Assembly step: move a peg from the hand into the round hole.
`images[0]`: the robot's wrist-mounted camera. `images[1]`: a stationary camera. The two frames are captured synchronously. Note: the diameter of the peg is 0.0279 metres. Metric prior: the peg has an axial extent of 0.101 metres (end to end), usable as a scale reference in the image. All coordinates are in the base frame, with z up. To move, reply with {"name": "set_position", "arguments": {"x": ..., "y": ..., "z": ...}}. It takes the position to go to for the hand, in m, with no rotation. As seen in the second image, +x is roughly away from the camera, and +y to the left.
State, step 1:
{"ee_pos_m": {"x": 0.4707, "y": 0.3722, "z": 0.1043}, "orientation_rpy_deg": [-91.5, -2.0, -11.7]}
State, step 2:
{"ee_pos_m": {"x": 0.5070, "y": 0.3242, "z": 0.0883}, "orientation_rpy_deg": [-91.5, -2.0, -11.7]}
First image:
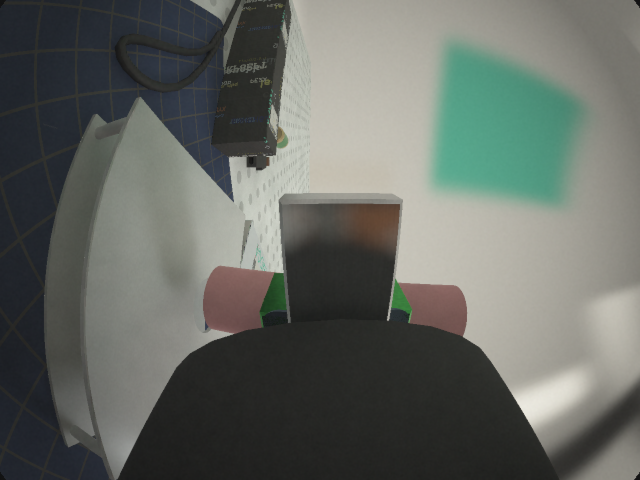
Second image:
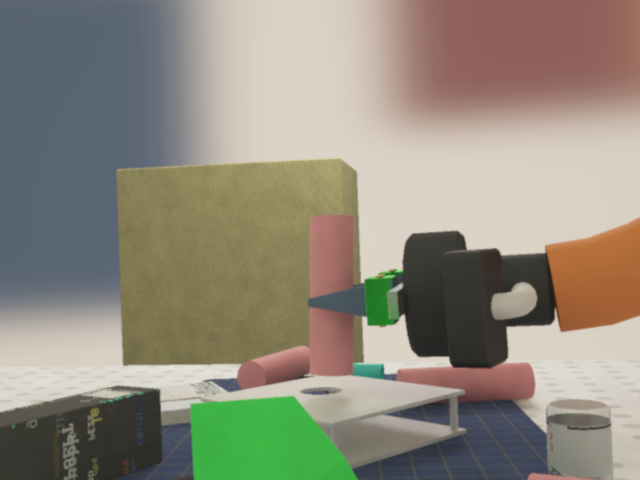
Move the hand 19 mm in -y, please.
{"name": "set_position", "arguments": {"x": 0.5070, "y": 0.3052, "z": 0.0883}}
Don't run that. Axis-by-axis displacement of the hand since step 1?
{"x": 0.0363, "y": -0.0480, "z": -0.0160}
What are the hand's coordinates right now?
{"x": 0.5070, "y": 0.3242, "z": 0.0883}
